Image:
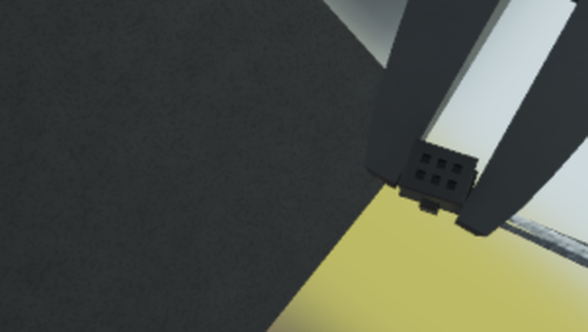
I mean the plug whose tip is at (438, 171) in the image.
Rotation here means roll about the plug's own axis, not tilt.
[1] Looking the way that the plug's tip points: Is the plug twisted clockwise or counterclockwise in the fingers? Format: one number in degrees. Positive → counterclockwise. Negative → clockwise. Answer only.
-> -11

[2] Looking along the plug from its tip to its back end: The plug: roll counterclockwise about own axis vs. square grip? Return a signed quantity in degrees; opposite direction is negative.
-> 11

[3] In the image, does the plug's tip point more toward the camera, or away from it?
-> Toward

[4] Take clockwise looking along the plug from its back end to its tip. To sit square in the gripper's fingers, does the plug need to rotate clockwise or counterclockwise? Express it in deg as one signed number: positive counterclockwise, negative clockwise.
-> 11
